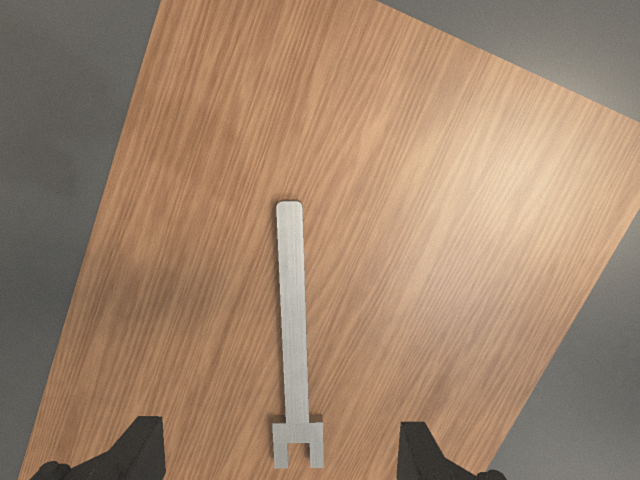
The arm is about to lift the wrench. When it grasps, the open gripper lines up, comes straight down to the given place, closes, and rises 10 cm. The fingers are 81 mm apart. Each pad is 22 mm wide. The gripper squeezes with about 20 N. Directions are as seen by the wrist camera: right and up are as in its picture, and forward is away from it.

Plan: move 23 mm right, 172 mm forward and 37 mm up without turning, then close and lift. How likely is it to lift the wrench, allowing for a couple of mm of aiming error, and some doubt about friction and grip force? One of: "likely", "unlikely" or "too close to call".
too close to call

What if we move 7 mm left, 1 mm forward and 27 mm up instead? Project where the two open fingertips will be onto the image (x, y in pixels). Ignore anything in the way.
(146, 366) and (378, 371)

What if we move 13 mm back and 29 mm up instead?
(149, 373) and (405, 379)

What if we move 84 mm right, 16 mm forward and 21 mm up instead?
(398, 369) and (608, 373)
